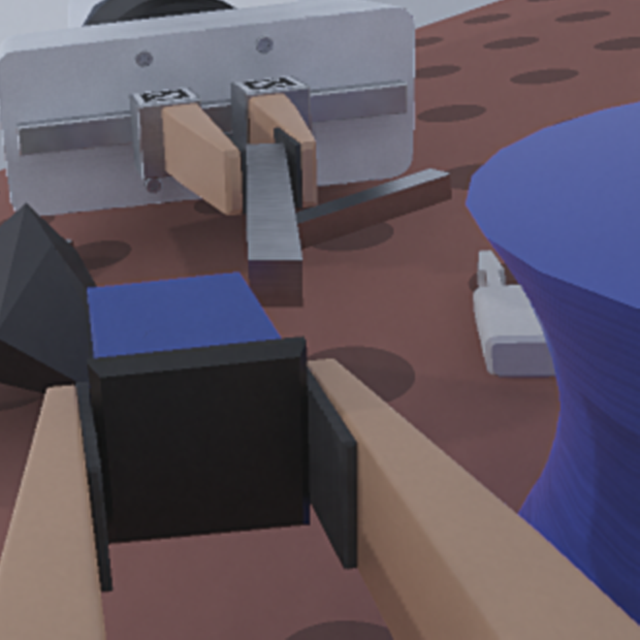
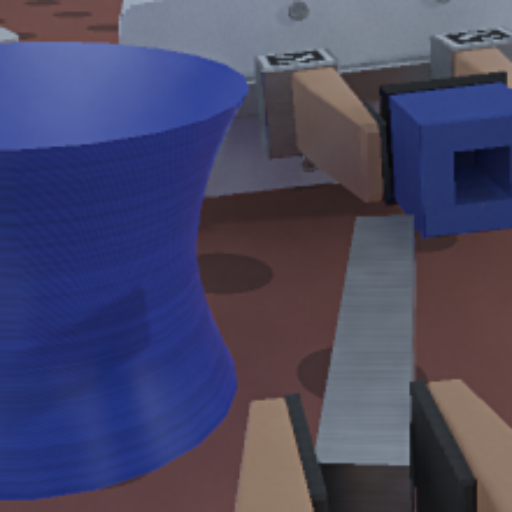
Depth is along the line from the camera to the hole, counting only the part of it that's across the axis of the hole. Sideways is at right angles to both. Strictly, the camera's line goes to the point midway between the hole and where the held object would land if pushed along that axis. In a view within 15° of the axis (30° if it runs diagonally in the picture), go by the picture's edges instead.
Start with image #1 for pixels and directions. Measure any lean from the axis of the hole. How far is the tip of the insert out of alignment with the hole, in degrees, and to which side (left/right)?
13 degrees, left
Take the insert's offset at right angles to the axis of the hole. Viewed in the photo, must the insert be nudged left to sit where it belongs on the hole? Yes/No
Yes
